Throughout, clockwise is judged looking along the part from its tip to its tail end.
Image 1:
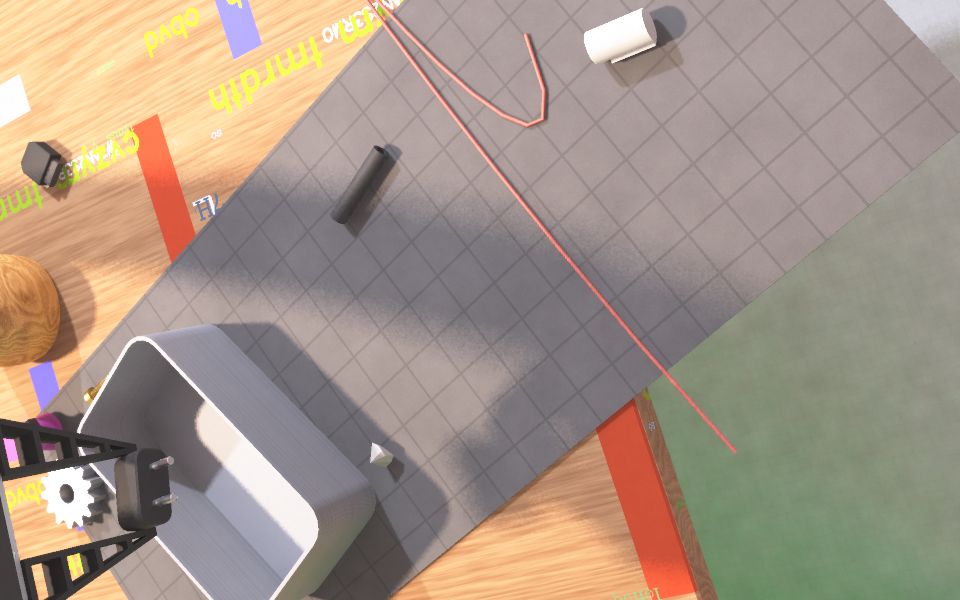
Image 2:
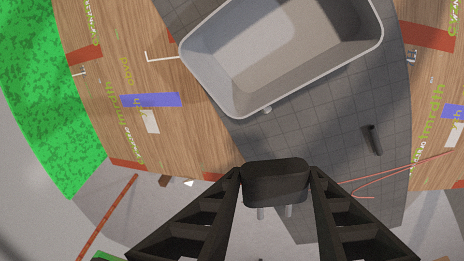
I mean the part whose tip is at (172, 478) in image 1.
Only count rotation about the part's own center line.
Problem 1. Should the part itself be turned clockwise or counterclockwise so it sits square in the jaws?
Counterclockwise

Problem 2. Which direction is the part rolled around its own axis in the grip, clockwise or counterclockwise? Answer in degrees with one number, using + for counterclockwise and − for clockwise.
-10
